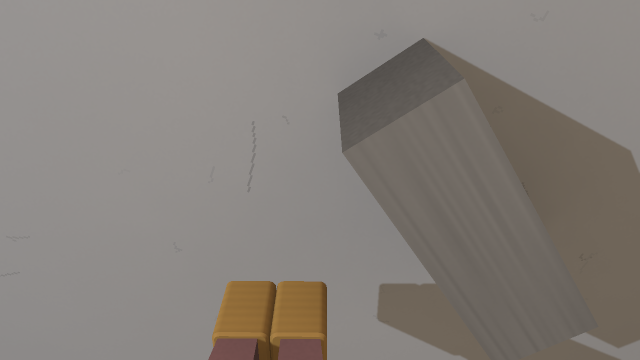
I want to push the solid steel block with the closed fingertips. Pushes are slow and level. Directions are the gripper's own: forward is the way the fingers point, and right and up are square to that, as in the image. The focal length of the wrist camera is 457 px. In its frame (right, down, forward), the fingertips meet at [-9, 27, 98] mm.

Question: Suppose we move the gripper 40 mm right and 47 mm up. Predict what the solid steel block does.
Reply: It slides, and turns clockwise by about 55° (seen from above).
